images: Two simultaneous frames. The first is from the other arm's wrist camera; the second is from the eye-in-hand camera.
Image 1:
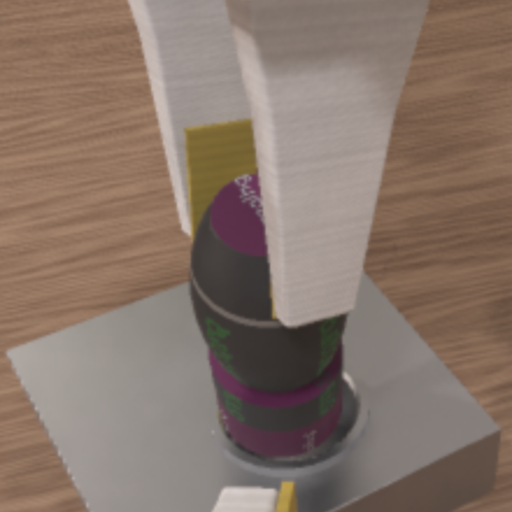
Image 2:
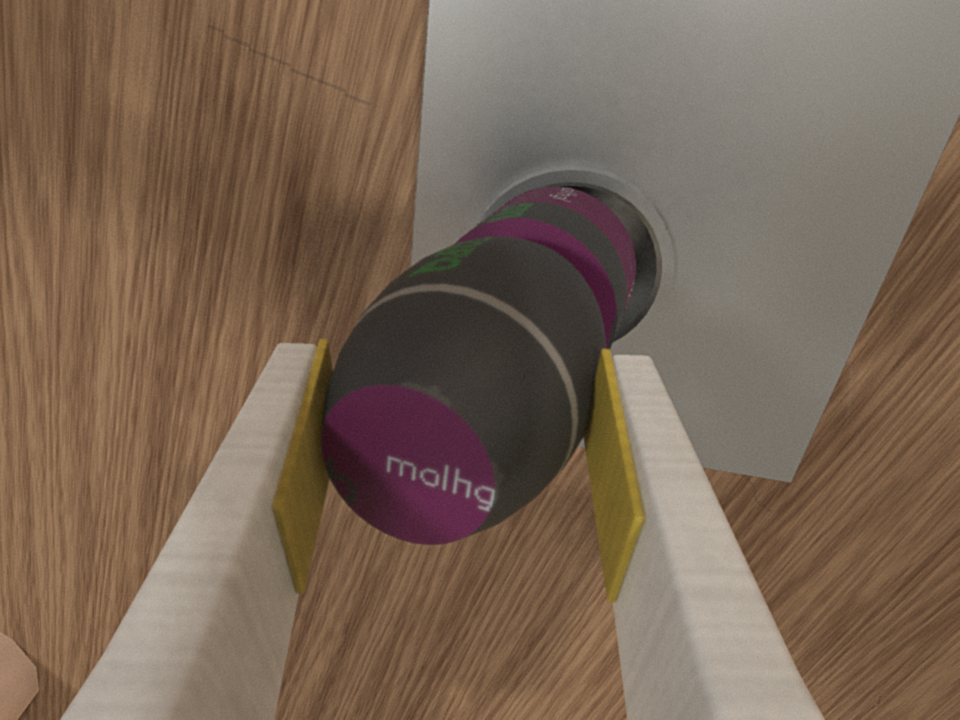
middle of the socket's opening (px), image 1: [289, 406]
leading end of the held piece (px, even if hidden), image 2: [556, 265]
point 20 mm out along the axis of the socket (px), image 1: [280, 352]
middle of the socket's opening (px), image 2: [568, 273]
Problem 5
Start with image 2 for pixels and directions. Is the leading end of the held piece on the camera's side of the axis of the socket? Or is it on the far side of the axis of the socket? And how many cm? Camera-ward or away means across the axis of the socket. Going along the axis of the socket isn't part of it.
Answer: camera's side, 0.36 cm
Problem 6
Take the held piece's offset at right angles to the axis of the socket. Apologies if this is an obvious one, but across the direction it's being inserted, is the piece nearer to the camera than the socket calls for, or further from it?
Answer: nearer
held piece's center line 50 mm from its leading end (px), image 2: [473, 376]
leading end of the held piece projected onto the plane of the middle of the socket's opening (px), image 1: [283, 418]
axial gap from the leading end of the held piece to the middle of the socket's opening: 0.46 cm
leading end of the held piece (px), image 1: [281, 406]
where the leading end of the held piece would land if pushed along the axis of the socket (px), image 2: [557, 256]
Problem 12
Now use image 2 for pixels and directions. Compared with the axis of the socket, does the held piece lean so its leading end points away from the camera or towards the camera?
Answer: away
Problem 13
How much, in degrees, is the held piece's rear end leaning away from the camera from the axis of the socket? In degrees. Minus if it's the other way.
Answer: -4
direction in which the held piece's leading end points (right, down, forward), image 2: [0.32, -0.42, 0.85]
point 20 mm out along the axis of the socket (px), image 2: [567, 315]
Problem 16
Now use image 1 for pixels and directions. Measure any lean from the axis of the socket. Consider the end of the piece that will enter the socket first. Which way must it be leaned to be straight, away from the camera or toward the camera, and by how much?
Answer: Toward the camera, 12°
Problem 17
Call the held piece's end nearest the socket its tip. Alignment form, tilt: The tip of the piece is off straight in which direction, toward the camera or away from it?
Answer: The tip is off straight by 12° away from the camera.
